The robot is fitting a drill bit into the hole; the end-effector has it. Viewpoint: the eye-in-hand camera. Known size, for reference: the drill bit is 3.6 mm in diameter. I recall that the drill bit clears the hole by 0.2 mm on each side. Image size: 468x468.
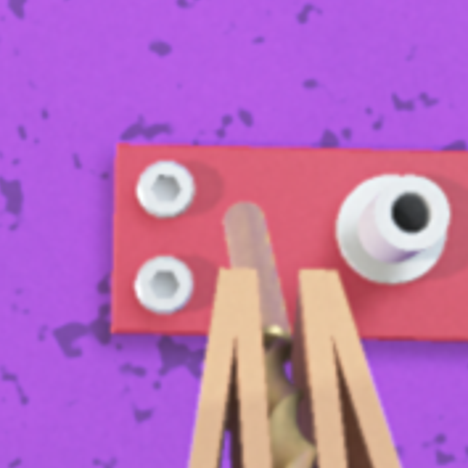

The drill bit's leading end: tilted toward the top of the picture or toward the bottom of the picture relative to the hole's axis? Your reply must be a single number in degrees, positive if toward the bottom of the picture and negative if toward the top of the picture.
-25.3
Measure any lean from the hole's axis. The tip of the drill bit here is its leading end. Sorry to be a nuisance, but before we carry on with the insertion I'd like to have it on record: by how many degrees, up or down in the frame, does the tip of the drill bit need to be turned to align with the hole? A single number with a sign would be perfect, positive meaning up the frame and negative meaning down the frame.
-25.3°
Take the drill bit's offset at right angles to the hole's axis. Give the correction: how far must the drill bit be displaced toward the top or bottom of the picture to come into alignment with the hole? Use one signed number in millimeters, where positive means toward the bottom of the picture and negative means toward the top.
-2.4 mm
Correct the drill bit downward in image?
No
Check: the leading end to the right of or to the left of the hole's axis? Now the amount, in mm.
Left, 17.1 mm
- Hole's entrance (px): [411, 213]
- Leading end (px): [244, 219]
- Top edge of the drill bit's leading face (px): [244, 200]
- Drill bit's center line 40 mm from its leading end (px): [283, 416]
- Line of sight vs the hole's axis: 9.0 degrees
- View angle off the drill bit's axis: 20.3 degrees
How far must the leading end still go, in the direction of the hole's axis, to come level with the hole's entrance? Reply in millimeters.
Hard to tell from nearly end-on: probably 12 to 34 mm. A look from the side would help.
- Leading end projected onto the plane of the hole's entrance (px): [235, 238]
